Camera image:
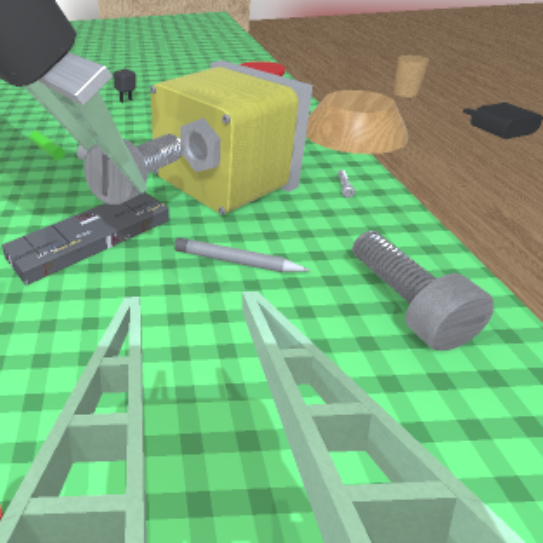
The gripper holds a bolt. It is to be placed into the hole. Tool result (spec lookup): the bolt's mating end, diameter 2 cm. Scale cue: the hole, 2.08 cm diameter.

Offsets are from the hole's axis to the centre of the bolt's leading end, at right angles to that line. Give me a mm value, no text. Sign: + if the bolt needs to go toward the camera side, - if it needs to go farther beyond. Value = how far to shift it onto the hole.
-3.5
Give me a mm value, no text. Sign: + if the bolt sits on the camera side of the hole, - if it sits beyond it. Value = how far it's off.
3.5
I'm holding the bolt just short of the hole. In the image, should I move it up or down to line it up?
down
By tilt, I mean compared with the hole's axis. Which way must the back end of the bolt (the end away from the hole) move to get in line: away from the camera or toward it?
Away from the camera
